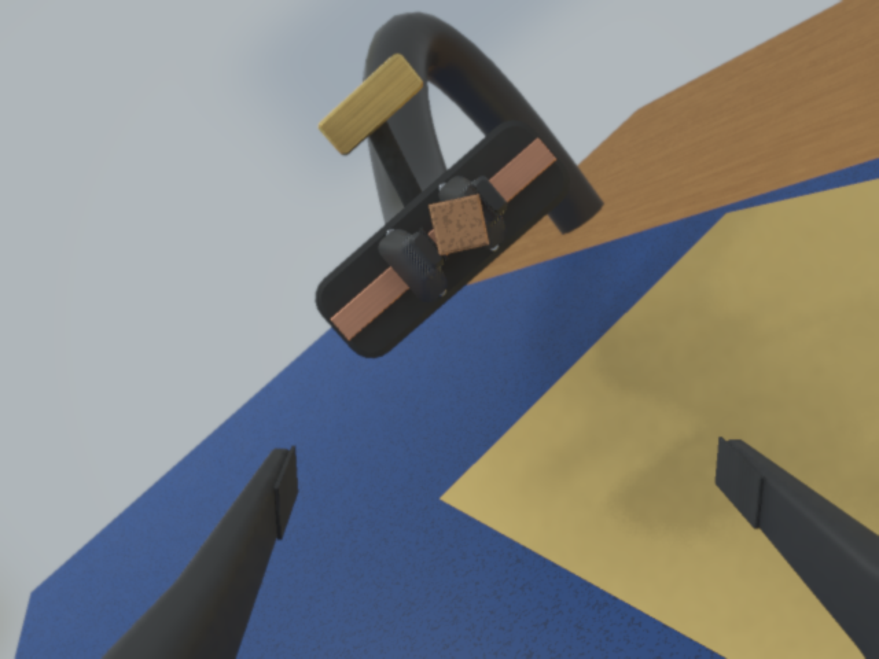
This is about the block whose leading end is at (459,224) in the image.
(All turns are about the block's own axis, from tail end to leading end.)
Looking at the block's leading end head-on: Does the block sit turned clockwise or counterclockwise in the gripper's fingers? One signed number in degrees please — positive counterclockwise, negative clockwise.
-29
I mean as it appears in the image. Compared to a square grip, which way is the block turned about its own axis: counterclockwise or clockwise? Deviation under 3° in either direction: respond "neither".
clockwise
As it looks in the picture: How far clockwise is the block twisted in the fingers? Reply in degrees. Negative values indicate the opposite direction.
+29
